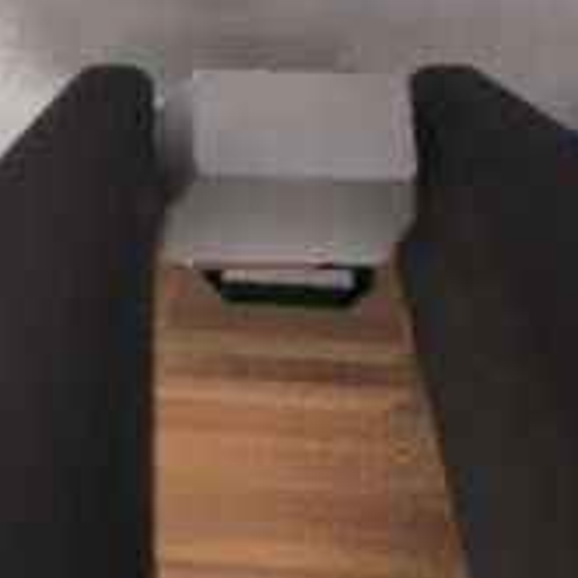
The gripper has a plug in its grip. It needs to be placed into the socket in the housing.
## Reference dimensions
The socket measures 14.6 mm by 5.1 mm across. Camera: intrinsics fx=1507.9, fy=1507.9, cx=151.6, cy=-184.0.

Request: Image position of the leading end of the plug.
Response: (252, 242)
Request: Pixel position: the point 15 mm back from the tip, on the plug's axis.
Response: (279, 179)
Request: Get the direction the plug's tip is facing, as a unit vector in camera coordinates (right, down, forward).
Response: [-0.07, 0.54, 0.84]
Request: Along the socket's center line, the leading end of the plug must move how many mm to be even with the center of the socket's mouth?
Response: Can't tell exactly from nearly end-on: roughly 5 to 19 mm. A side view would help.
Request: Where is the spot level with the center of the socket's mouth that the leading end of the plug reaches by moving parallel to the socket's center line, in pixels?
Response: (244, 268)
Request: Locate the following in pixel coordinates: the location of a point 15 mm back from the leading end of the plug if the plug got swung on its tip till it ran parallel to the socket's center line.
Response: (265, 200)
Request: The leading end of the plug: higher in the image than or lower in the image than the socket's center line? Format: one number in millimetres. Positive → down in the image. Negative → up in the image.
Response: 0
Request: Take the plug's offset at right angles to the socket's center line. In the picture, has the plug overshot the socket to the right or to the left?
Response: It has overshot to the left.
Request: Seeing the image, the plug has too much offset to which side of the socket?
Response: The left
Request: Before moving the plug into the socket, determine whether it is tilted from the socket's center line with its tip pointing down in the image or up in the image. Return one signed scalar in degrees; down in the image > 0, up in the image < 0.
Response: 6
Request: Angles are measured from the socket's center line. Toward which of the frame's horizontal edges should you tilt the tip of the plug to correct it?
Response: Toward the top edge
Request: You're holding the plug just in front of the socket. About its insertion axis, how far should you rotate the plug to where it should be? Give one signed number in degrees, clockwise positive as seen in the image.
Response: +3°
